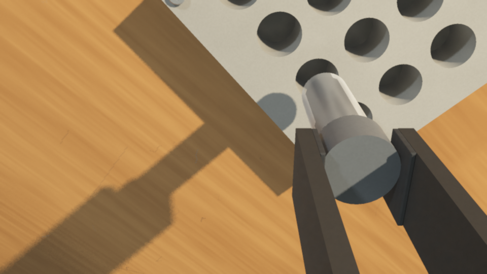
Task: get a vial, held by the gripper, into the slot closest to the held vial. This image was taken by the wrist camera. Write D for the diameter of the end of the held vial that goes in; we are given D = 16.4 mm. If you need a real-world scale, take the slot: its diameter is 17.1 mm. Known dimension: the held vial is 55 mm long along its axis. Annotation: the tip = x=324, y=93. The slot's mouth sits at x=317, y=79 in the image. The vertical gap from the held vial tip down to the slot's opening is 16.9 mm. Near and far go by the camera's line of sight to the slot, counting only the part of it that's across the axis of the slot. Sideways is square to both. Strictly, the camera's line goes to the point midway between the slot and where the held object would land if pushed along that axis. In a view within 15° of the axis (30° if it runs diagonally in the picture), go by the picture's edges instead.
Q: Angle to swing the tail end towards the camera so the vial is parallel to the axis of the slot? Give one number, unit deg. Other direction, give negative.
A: 0.1
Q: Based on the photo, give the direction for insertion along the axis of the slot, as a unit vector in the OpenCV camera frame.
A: [0.00, -0.43, 0.90]
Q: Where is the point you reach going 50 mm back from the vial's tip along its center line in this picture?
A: x=356, y=161
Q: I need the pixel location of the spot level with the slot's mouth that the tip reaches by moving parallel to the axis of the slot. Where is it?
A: x=317, y=79
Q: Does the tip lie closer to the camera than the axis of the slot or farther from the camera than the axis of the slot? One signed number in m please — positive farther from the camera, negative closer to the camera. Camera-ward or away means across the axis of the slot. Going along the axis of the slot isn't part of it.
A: -0.0002
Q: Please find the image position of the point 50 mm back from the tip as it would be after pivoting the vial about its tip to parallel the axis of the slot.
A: x=356, y=161
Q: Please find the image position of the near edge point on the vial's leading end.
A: x=316, y=76
